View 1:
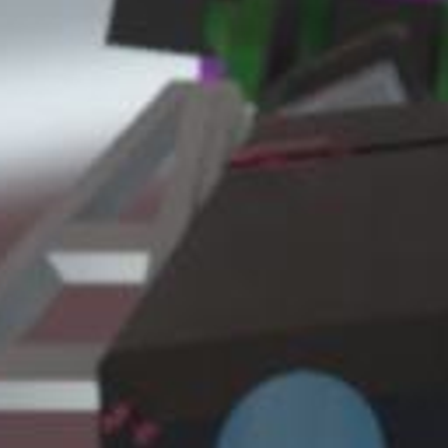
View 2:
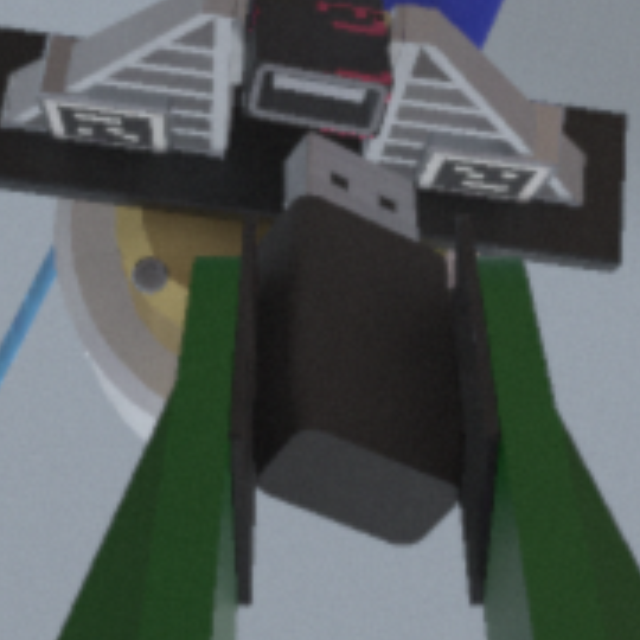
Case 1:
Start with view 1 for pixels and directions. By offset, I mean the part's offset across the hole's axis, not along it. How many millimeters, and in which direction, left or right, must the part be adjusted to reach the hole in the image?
2.9 mm, right
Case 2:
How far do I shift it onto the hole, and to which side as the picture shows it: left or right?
2.9 mm to the right
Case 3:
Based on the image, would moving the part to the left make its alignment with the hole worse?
Yes
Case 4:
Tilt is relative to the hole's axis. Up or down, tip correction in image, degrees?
Down 4°
